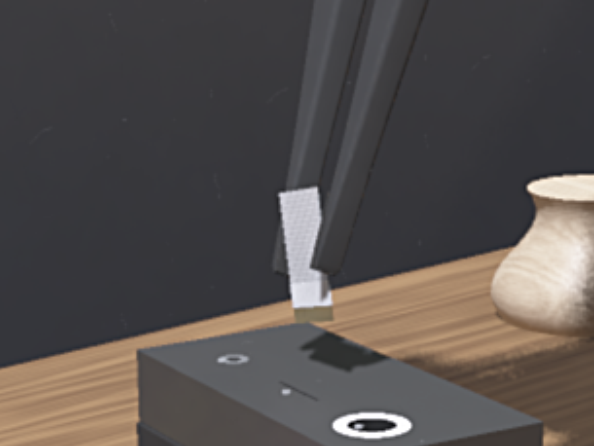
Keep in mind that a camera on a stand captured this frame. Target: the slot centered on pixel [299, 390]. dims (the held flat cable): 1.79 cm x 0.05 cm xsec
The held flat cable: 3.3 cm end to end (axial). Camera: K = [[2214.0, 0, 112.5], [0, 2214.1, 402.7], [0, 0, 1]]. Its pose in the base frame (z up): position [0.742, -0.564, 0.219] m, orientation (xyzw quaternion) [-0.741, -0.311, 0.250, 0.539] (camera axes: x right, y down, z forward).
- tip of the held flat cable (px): (314, 322)
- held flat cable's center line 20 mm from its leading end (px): (304, 242)
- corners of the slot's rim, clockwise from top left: (278, 381), (282, 381), (320, 399), (317, 400)
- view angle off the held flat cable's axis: 87.5°
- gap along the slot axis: 13 mm
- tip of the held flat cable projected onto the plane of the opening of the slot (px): (314, 371)
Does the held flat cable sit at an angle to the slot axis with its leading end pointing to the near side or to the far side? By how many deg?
12.6° to the near side
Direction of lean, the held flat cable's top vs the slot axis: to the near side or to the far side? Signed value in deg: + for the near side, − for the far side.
-12.6
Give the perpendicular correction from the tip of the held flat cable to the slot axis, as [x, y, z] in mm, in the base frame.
[8.4, -14.9, 0.0]
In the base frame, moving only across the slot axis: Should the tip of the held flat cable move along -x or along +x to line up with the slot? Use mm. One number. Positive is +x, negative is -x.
8
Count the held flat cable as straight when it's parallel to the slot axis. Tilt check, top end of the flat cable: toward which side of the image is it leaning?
Left
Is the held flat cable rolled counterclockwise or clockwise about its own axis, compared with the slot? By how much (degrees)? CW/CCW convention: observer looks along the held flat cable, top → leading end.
0.7° counterclockwise
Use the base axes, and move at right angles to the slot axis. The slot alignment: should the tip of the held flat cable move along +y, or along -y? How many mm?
15 mm -y
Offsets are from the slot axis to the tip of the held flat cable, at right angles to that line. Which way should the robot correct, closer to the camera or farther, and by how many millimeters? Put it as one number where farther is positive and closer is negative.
-17 mm
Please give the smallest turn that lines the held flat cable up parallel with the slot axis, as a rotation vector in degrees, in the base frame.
[5, 13, 0]
